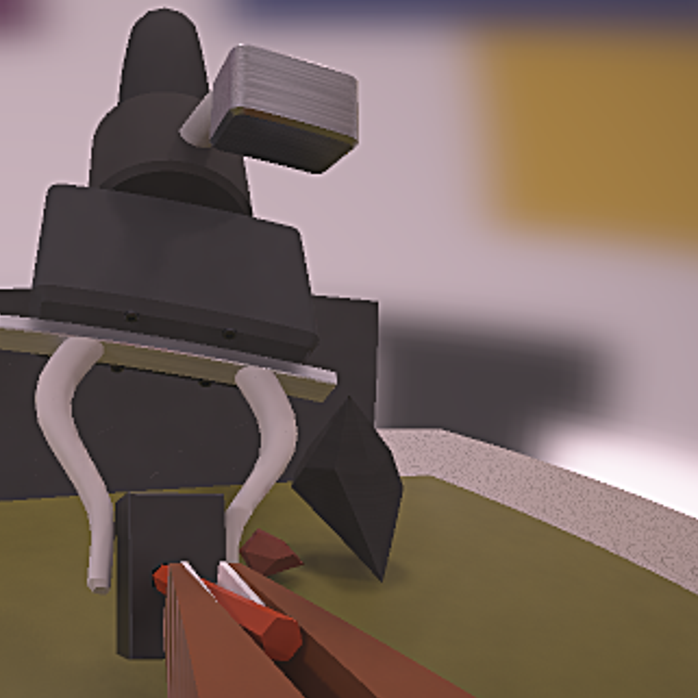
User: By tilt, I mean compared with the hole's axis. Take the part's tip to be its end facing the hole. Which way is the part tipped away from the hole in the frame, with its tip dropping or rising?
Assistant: rising

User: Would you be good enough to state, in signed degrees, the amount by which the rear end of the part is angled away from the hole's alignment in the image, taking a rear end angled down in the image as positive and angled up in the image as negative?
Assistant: +9°

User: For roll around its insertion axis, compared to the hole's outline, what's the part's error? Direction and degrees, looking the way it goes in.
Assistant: Counterclockwise 19°

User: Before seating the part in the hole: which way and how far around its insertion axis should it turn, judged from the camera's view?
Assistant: clockwise 19°
